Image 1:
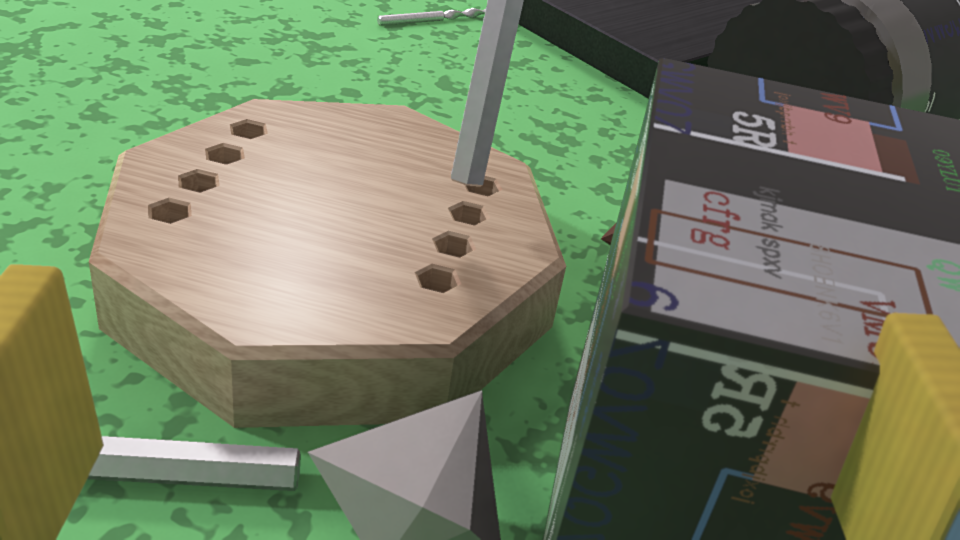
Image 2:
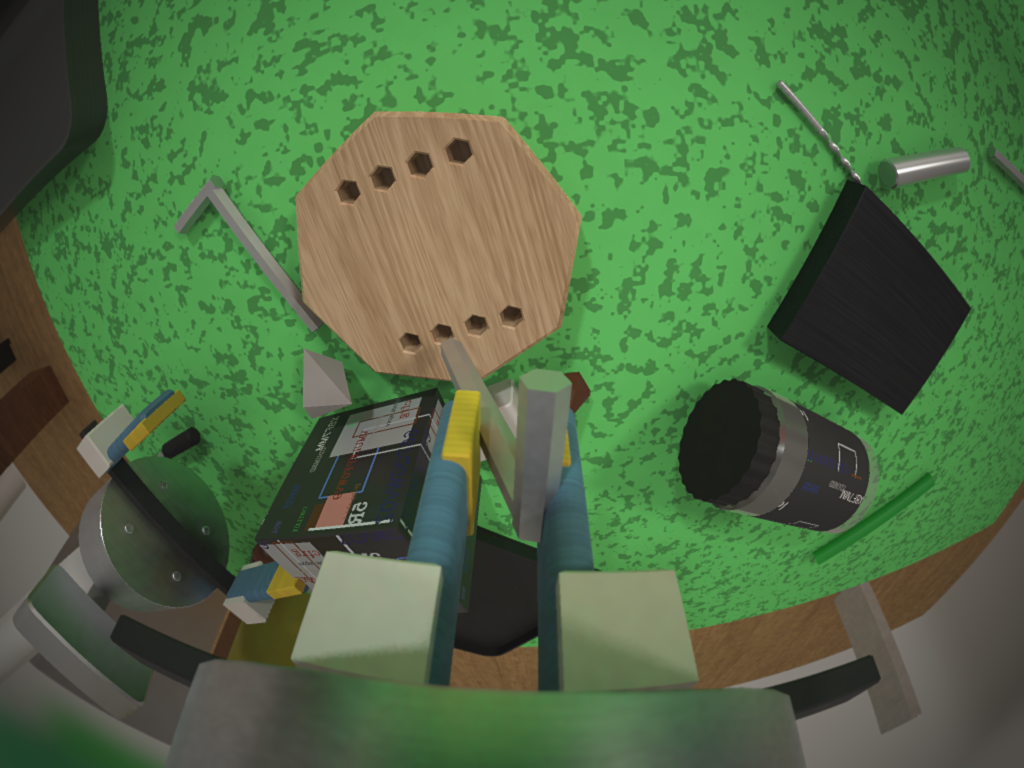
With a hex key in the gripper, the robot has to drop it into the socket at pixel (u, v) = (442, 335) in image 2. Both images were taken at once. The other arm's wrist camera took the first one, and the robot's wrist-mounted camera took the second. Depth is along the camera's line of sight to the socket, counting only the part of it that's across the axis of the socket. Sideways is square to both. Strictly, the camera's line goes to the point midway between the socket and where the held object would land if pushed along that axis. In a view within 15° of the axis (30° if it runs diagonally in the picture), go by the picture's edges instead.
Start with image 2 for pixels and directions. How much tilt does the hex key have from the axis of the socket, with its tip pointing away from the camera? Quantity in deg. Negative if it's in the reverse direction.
12
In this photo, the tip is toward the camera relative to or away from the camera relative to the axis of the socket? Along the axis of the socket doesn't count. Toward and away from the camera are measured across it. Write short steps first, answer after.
Image 2: tip at (450, 348), socket at (442, 335)
Image 1: tip at (466, 182), socket at (454, 243)
Let g be the gap along the axis, d the offset away from image 2's camera, and s the offset to the right in image 2
s ≈ 4.3 mm
In image 2 it looks 3.2 mm out along the axis: 0.49 g + 0.87 d - 0.02 s = 3.2
In image 1 it looks 13.8 mm out along the axis: 0.81 g - 0.42 d + 0.4 s = 13.8
Solving: g = 13.1 mm, d = -3.6 mm
Answer: Toward
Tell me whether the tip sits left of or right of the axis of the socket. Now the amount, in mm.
4.3 mm right
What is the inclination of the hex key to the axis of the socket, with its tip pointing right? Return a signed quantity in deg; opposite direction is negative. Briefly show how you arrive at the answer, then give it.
Tip at (450, 348)
50 mm back along its center line: (489, 426)
If it were straight, that would be at (422, 445)
The difference has a component of 57.3 px right
At about 4.03 px/mm, that's 57.3 / 4.03 = 14.2 mm
Its tail end leans asin(14.2 / 50) = 16° that way, so its tip points left
Answer: -16
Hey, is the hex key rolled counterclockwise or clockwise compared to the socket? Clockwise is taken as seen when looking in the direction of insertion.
Clockwise
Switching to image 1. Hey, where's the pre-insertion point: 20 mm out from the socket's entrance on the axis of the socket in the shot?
(464, 167)
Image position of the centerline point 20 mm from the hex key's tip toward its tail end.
(485, 91)
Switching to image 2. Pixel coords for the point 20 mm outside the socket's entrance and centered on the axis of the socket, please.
(432, 362)
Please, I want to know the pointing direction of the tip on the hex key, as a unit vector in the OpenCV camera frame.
[-0.31, -0.45, 0.84]
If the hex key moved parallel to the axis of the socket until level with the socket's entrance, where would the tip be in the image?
(456, 331)
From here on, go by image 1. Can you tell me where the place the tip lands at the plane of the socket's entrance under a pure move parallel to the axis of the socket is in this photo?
(459, 230)
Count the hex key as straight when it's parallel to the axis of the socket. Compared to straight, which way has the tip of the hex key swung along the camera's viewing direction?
Toward the camera
